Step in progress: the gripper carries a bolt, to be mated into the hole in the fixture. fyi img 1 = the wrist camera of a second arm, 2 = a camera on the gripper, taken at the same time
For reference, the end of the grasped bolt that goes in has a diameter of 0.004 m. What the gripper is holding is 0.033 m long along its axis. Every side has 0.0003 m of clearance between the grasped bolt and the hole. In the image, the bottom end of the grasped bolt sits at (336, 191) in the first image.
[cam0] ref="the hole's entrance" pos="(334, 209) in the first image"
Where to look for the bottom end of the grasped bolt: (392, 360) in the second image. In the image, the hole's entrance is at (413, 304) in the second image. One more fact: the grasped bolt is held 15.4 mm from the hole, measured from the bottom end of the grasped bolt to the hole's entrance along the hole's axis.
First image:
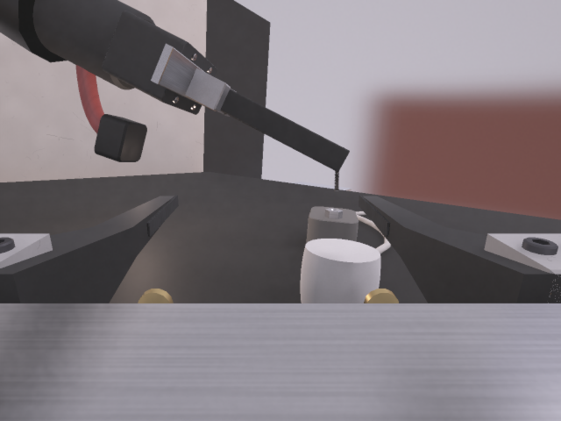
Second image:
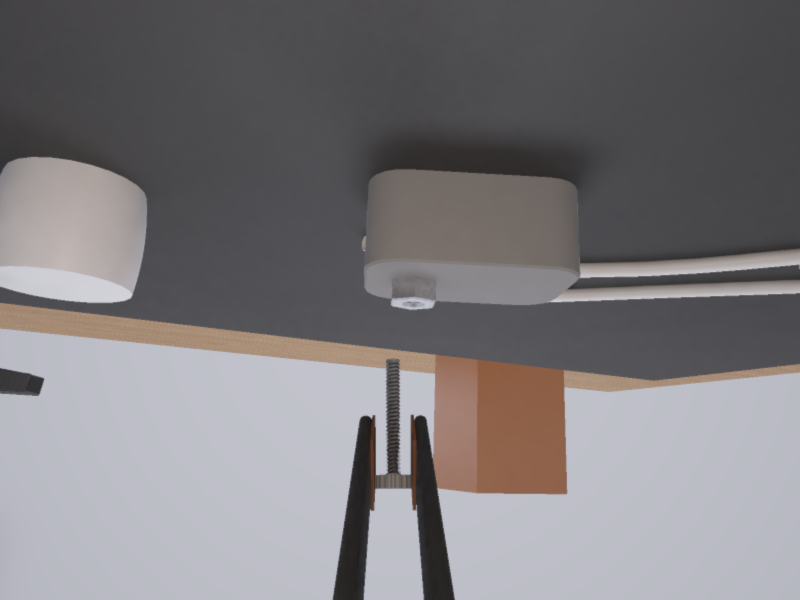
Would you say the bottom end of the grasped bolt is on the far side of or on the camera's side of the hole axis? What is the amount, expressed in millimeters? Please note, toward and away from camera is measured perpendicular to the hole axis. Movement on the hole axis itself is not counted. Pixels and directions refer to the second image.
0.1 mm to the far side

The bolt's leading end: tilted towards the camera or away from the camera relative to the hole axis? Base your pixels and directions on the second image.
away

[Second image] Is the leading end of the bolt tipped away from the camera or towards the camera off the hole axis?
away

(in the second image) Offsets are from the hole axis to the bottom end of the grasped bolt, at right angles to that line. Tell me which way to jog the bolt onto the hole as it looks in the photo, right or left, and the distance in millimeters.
Right, 4.8 millimeters

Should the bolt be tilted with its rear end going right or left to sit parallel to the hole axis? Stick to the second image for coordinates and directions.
left

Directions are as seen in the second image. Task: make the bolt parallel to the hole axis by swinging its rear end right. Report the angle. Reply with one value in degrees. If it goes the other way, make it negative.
-3
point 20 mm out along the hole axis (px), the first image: (336, 184)
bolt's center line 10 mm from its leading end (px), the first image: (336, 177)
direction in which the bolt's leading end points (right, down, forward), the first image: [0.00, 0.99, 0.14]
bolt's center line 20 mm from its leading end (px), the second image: (393, 436)
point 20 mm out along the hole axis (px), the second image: (410, 378)
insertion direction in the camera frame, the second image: [0.04, -0.97, 0.25]
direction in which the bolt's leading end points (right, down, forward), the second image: [-0.01, -0.95, 0.31]
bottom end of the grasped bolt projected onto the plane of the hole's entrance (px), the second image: (395, 303)
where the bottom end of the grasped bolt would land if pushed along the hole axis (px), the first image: (334, 211)
